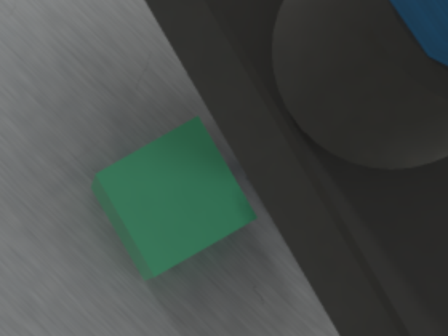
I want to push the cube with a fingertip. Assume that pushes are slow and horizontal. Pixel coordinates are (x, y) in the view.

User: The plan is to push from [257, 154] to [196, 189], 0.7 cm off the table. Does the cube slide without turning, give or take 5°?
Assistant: Yes.
